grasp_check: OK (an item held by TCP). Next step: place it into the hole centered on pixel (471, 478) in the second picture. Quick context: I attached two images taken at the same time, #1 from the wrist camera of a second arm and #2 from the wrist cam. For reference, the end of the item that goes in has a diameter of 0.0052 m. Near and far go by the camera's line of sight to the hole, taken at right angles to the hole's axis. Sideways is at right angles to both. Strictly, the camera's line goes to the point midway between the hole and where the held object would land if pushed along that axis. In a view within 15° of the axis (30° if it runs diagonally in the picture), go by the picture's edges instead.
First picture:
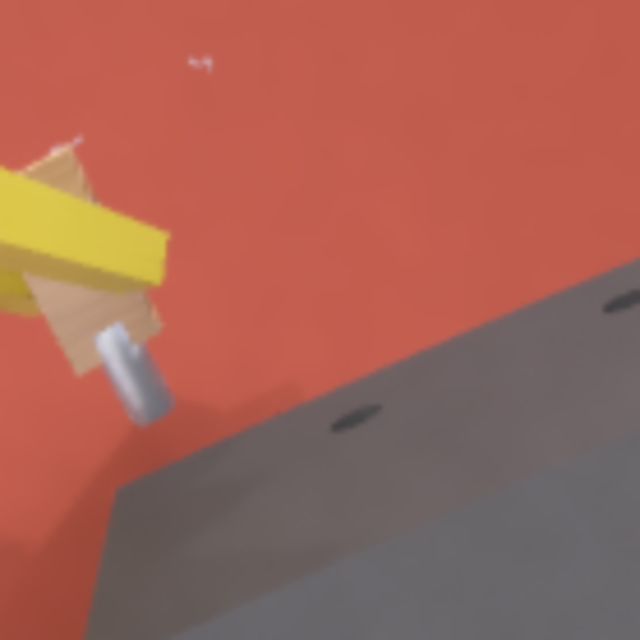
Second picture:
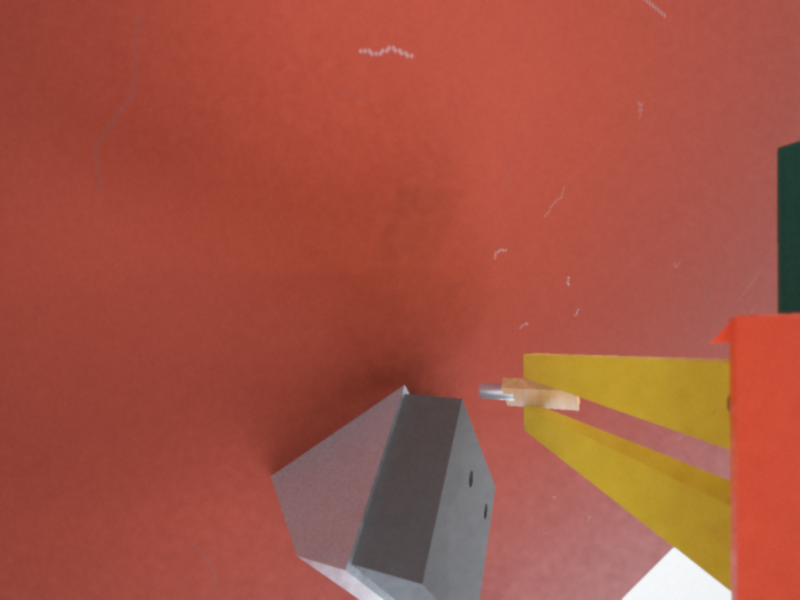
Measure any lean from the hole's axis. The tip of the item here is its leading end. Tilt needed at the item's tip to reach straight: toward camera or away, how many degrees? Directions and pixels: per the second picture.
Toward, 3°
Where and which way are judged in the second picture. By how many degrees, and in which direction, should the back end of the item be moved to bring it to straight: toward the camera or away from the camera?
3°, away from the camera
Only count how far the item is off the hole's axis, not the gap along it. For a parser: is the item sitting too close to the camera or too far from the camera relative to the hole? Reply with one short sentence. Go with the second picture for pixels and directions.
It is too close to the camera.
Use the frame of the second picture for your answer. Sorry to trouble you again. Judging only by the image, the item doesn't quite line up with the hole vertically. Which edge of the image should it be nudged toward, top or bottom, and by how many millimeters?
Bottom, 28.7 mm
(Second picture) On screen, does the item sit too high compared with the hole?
Yes
